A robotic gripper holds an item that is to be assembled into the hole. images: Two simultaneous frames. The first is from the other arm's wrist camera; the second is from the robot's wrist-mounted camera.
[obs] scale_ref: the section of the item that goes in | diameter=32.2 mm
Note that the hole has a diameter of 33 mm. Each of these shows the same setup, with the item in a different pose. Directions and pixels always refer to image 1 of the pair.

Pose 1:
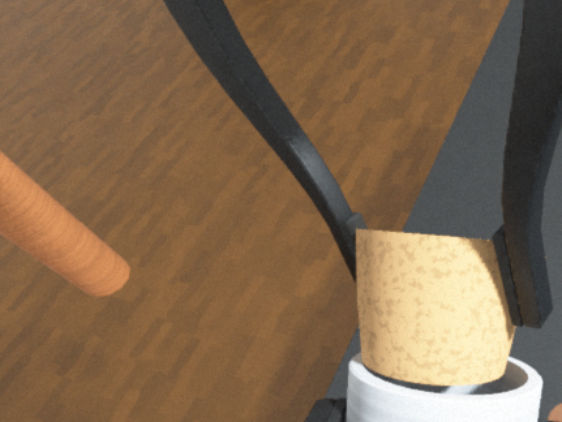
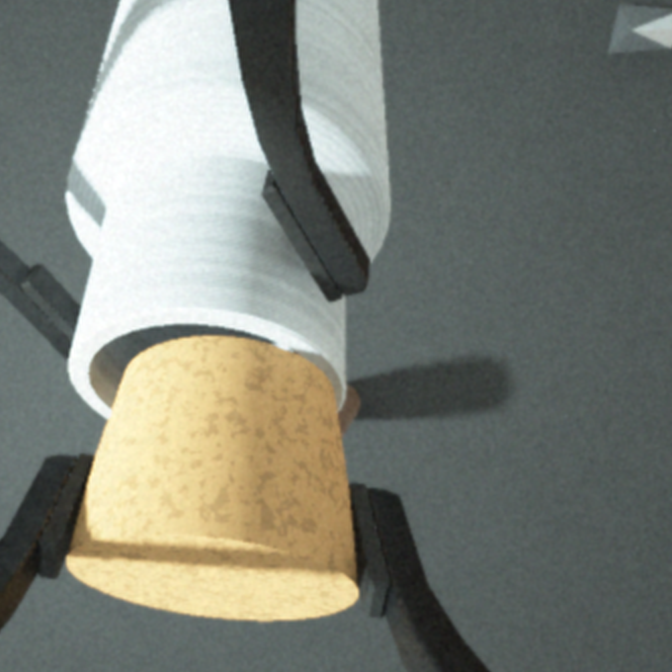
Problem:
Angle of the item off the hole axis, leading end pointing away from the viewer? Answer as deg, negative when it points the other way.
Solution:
0

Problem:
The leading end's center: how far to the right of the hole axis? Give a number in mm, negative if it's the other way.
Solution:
-3
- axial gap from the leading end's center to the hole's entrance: 0 mm

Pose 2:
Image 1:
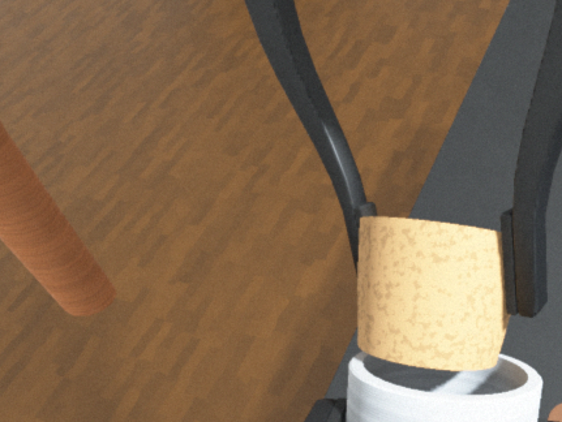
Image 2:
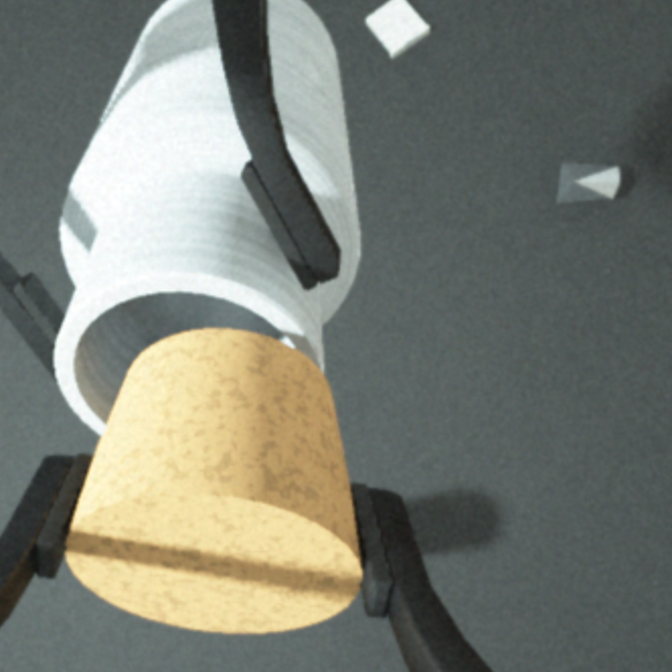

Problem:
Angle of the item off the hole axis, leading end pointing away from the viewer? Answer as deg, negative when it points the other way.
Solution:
-4

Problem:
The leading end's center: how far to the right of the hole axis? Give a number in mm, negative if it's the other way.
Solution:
-4
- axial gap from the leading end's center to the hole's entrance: 1 mm

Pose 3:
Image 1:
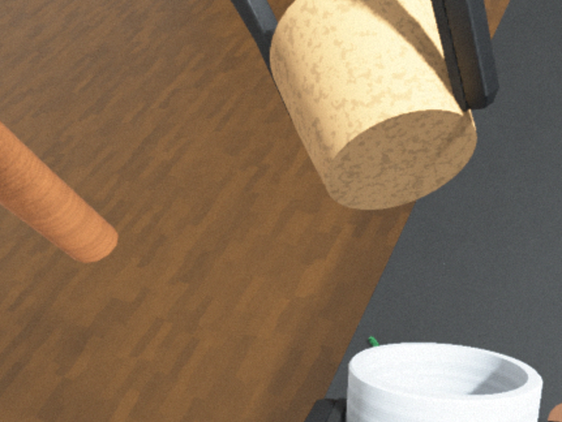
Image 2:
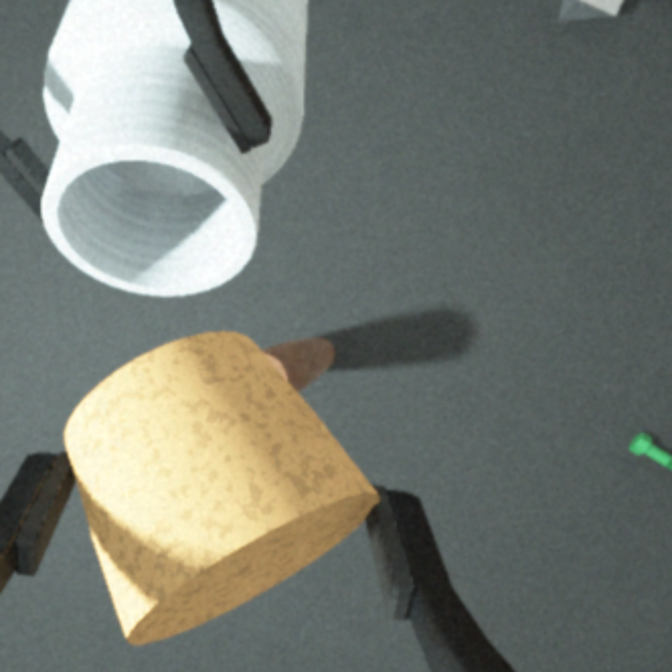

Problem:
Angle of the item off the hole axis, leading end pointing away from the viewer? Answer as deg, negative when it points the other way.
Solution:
-24

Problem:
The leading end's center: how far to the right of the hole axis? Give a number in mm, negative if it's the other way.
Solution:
-11
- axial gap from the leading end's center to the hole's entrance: 37 mm

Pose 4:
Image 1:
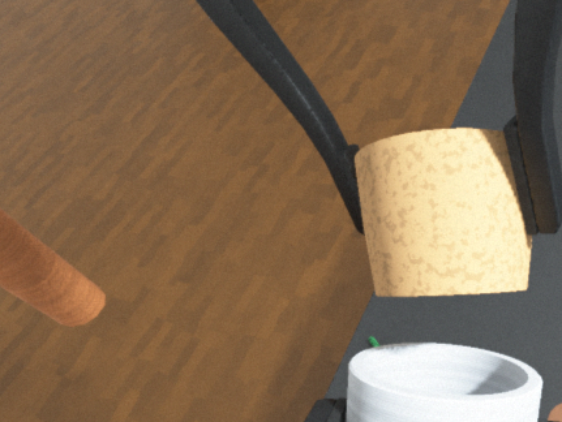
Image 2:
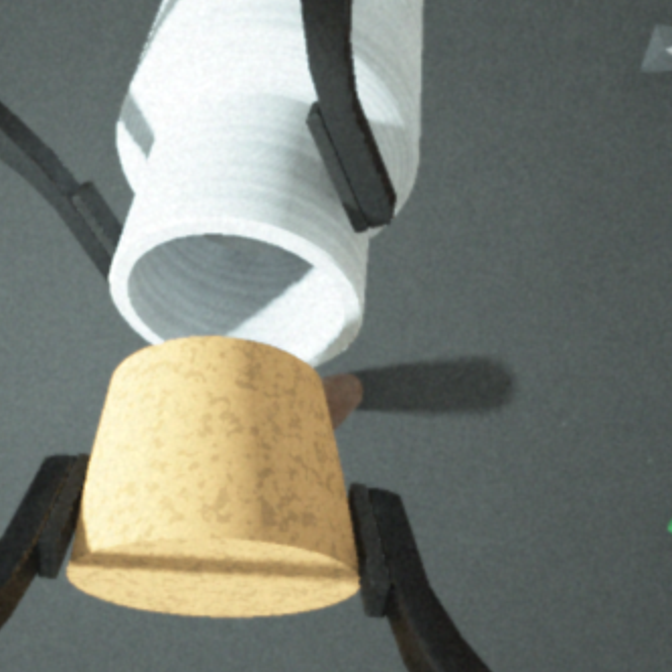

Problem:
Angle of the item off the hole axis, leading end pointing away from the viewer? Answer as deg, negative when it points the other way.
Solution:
-5

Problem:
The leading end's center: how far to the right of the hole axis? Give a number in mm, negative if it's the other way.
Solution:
0
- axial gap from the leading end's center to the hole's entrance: 15 mm

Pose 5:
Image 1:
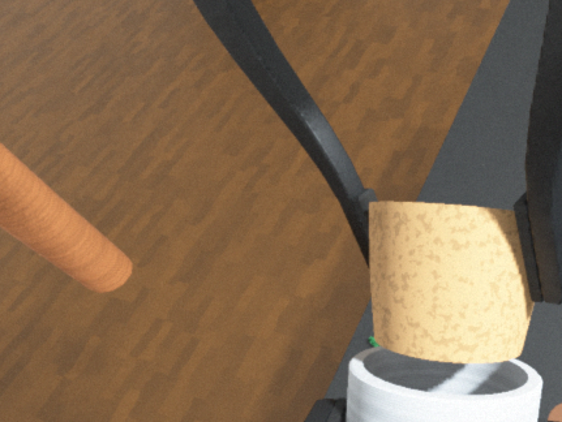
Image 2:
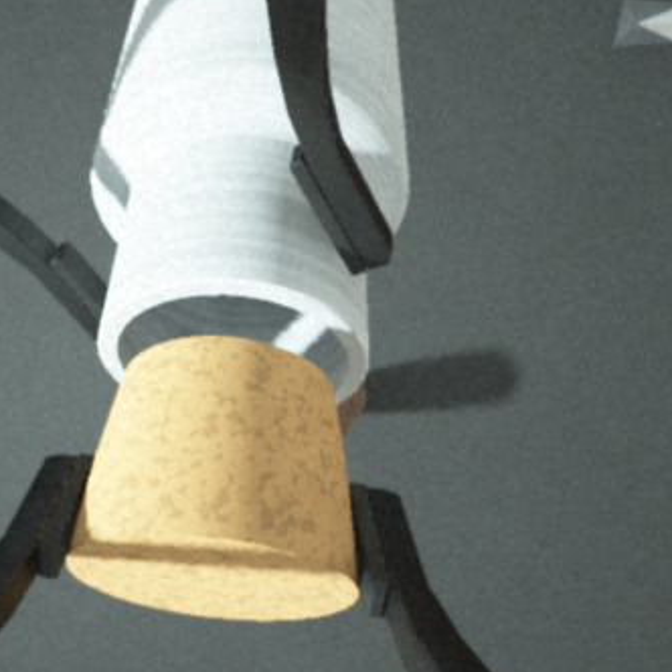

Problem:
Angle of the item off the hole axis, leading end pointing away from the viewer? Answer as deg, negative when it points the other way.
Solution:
0

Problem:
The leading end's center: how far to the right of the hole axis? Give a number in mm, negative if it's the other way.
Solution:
0
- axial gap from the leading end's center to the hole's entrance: 5 mm
